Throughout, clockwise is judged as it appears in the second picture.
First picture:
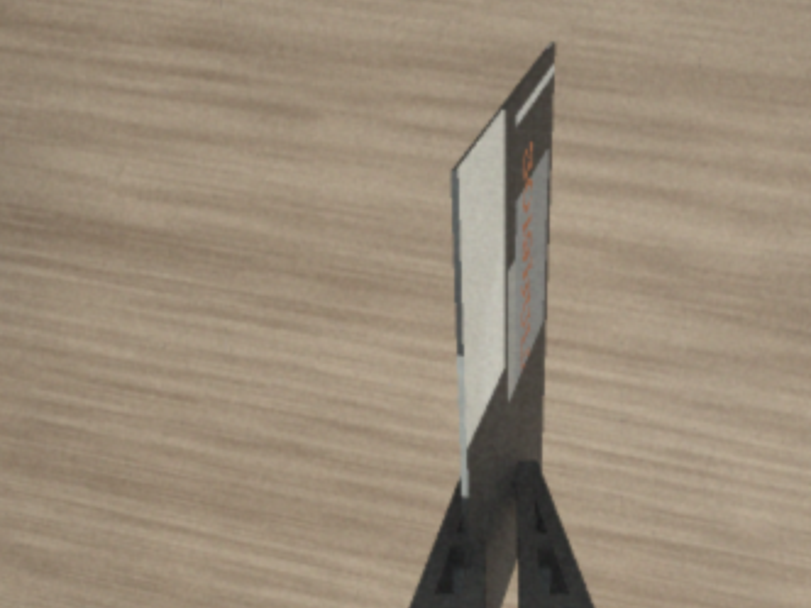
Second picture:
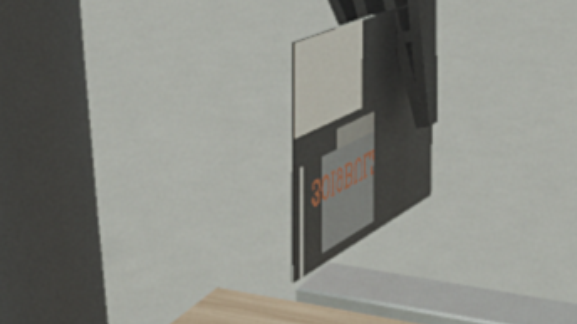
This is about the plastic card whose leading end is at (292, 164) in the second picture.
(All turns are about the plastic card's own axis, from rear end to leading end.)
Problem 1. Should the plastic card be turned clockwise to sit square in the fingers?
no

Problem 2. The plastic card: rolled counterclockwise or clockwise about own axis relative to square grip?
clockwise
